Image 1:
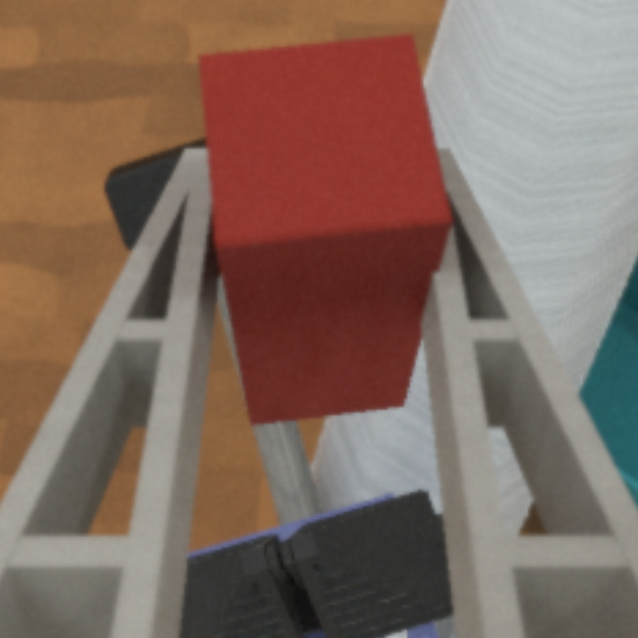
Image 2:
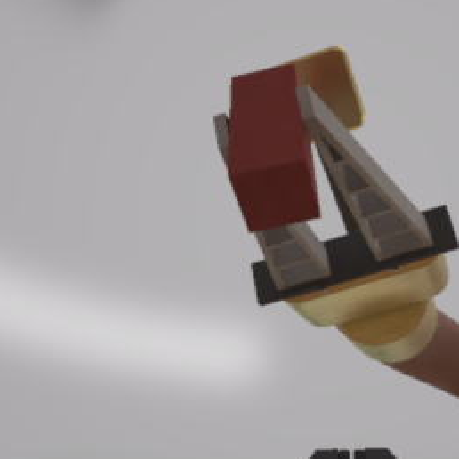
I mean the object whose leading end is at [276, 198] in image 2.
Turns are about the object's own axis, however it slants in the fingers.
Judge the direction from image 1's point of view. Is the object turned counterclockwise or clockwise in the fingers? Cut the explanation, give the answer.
Counterclockwise
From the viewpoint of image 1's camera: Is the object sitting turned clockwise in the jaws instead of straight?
No
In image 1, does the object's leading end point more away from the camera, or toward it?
Away
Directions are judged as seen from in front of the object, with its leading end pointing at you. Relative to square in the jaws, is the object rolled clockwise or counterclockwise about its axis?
Clockwise
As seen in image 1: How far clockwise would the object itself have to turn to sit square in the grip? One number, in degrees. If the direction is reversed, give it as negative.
+7.2
